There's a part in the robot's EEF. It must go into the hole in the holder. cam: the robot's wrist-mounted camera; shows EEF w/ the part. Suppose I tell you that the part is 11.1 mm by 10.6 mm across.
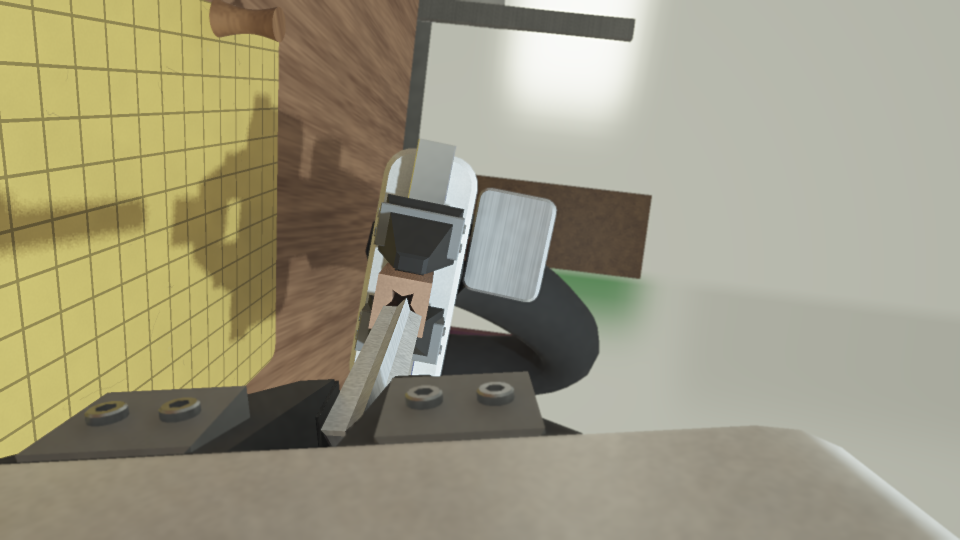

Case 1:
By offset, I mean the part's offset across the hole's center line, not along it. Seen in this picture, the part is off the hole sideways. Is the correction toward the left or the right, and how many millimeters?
Toward the left, 2 mm

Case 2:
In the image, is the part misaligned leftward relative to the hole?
No

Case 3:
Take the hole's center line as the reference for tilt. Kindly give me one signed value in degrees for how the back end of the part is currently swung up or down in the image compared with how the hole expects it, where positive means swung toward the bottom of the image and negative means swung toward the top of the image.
+4°

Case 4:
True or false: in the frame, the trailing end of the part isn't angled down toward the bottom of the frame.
False

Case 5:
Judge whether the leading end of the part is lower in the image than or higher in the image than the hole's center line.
Higher

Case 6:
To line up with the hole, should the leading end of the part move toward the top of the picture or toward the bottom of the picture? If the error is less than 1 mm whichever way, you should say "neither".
Down

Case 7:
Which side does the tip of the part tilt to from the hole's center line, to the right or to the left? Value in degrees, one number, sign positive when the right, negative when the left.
2
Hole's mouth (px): (400, 306)
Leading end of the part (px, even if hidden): (401, 316)
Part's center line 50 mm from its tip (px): (377, 382)
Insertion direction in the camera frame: [-0.06, -0.12, 0.99]
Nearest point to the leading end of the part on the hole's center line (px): (393, 324)
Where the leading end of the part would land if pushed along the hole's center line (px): (407, 299)
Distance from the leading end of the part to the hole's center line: 3 mm
